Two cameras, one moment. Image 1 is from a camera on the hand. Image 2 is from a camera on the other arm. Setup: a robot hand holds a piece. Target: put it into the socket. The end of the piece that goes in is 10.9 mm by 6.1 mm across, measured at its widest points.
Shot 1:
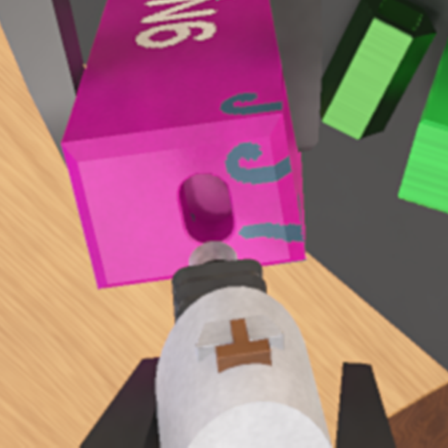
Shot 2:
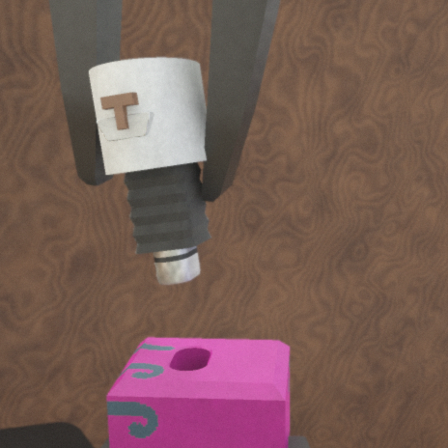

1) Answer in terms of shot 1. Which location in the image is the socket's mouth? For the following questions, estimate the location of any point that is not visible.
(206, 210)

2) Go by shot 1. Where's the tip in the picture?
(213, 274)

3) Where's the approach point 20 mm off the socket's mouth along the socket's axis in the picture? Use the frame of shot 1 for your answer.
(199, 298)

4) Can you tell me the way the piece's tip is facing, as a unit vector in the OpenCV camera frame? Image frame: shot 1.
[-0.23, -0.47, 0.85]

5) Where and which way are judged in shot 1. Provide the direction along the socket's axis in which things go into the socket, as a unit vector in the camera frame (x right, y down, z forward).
[-0.08, -0.41, 0.91]

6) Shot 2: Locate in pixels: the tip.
(179, 278)

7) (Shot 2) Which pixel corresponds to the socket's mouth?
(190, 357)

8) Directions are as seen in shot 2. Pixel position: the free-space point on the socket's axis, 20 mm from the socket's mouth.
(187, 251)

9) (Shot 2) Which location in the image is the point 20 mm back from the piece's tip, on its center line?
(162, 167)

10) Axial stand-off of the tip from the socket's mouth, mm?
15 mm

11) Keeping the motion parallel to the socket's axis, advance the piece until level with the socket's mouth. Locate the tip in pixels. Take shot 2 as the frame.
(182, 357)

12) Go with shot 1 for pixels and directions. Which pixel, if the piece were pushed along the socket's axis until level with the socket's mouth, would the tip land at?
(217, 210)

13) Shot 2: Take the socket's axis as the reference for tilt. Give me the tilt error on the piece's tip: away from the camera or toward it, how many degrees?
Toward the camera, 7°

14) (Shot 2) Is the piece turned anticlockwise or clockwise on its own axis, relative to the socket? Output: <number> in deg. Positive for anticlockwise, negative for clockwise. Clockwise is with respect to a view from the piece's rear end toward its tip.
-7

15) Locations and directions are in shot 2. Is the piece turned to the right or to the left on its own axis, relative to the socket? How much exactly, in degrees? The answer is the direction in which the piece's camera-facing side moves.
left, 7°

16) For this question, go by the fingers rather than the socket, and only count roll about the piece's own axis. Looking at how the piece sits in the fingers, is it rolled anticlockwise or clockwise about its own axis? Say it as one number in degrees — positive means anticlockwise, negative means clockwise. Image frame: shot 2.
-1

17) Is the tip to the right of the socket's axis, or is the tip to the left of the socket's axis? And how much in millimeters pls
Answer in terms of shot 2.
left, 1 mm

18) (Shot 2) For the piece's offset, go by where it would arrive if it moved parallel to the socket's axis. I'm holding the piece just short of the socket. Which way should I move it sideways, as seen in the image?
Right.

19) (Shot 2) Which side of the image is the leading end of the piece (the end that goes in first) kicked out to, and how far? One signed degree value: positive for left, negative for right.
-7°

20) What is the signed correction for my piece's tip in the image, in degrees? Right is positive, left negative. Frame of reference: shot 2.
-7°

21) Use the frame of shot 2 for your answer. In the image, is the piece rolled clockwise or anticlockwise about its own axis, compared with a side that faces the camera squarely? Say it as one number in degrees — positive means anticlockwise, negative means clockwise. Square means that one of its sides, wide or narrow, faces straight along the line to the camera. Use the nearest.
-19

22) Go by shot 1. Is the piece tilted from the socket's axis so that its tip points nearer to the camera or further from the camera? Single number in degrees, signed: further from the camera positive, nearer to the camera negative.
-3

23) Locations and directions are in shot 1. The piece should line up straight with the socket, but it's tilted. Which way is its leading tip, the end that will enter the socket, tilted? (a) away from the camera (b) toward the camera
b
